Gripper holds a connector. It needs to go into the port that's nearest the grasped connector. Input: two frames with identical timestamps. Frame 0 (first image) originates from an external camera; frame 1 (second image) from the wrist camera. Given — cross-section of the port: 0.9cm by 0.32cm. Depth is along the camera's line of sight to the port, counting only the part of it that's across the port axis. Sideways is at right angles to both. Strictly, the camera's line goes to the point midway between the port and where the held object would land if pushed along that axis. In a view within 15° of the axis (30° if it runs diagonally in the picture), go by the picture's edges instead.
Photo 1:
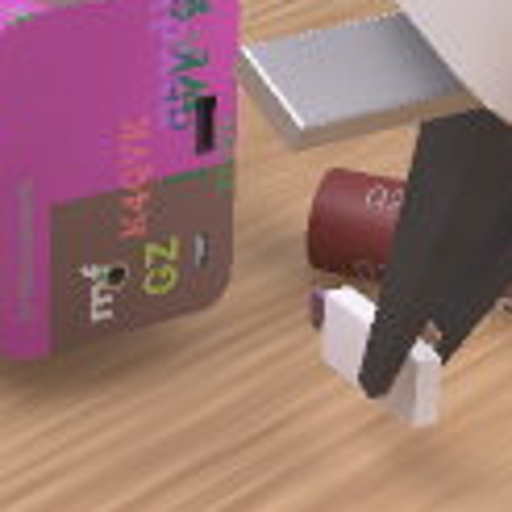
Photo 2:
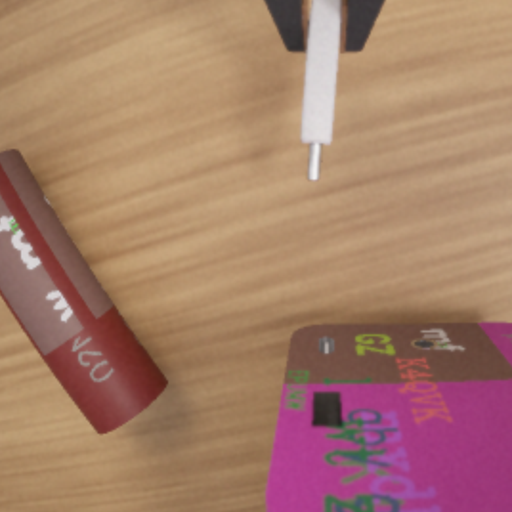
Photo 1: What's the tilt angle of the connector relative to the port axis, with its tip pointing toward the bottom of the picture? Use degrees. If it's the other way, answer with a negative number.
-3
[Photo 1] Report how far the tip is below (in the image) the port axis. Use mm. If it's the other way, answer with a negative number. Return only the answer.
-3.3
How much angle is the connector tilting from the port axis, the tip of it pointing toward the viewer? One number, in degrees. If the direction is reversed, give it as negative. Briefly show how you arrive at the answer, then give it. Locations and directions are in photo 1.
Tip at (314, 307)
30 mm back along its center line: (405, 376)
If it were straight, that would be at (416, 372)
The difference has a component of 6.2 px toward the viewer
At about 3.8 px/mm, that's 6.2 / 3.8 = 1.6 mm
Its back end leans asin(1.6 / 30) = 3° that way, so its tip points away from the viewer
So: -3
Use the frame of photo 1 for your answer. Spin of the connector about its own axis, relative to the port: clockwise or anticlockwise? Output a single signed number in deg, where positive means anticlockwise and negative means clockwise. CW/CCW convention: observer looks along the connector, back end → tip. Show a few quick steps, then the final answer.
Across its tip, its midline runs from (313, 326) to (315, 288)
Matched to the port, that would run from (313, 326) to (315, 288)
So it's rolled about 0°
So: 0
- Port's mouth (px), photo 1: (201, 253)
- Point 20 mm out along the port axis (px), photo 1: (259, 291)
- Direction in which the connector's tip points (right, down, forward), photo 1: [-0.39, -0.35, 0.85]
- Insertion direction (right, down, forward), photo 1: [-0.46, -0.33, 0.83]
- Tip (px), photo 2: (313, 179)
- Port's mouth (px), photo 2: (326, 345)
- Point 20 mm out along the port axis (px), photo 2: (326, 251)
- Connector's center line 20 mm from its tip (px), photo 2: (321, 75)
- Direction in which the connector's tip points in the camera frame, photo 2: [-0.08, 0.97, 0.22]
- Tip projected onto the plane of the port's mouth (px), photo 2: (314, 348)
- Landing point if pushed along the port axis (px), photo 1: (212, 241)
